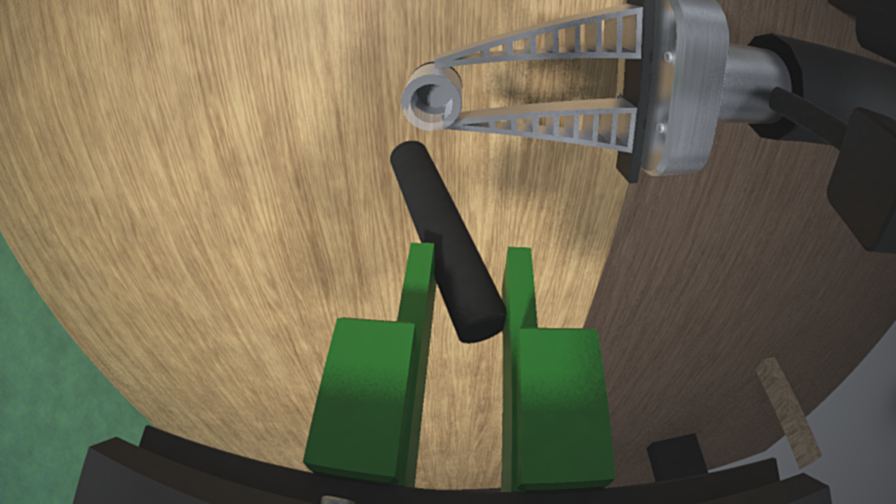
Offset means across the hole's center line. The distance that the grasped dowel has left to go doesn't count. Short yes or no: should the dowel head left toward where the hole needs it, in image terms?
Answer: No
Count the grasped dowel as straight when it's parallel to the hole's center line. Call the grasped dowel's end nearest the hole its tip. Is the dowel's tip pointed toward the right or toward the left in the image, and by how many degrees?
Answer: Toward the left, 23°
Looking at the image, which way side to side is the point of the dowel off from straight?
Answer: Left
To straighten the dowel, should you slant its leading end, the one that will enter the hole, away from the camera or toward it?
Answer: away
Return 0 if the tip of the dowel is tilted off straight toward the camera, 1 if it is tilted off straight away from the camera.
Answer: 0
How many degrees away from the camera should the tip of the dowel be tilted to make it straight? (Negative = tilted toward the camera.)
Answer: 6°
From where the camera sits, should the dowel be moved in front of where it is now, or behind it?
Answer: in front
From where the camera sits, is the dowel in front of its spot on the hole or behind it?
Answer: behind
